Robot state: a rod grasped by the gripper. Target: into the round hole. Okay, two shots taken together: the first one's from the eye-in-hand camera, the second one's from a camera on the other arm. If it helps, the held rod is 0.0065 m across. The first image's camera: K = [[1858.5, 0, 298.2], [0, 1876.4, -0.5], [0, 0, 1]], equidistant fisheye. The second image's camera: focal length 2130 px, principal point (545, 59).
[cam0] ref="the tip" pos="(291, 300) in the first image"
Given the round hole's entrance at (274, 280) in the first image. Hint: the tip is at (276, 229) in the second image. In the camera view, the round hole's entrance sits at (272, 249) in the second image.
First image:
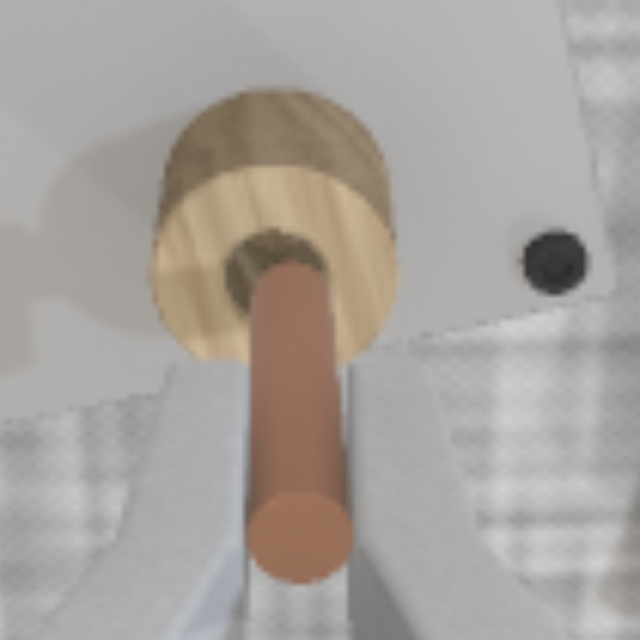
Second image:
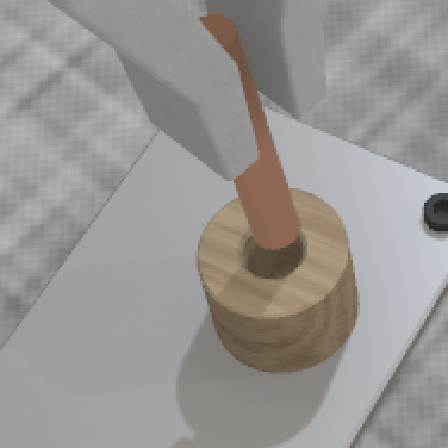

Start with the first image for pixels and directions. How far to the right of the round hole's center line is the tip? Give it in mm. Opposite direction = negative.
+1

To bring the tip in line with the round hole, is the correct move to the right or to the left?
left

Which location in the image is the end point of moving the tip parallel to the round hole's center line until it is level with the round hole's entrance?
(291, 280)

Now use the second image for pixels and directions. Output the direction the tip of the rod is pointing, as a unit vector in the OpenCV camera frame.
[0.11, 0.66, 0.74]

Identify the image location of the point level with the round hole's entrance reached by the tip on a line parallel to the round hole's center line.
(279, 242)

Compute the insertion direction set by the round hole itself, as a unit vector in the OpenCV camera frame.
[0.02, 0.58, 0.81]

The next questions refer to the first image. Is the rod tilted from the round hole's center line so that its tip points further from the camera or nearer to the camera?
further

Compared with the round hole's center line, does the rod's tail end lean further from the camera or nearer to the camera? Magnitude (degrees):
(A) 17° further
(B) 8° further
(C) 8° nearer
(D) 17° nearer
C

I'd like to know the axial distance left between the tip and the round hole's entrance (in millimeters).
3 mm

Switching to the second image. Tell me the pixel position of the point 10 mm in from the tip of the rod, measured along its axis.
(260, 183)

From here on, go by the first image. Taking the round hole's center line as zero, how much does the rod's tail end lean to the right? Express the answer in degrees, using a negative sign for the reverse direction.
+1

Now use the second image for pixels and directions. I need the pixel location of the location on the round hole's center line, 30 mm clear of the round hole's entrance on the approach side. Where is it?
(241, 124)

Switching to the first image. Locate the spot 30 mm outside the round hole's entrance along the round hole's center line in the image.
(268, 496)

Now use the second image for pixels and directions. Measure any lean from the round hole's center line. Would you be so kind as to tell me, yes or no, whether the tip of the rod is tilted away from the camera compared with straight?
No

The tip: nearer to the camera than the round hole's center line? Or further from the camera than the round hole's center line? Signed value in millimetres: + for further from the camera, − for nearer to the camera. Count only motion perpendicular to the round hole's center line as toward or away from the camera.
+1

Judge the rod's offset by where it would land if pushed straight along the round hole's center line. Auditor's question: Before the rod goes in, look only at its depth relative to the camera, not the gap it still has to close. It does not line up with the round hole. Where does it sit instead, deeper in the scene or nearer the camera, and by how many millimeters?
Deeper in the scene, 1 mm
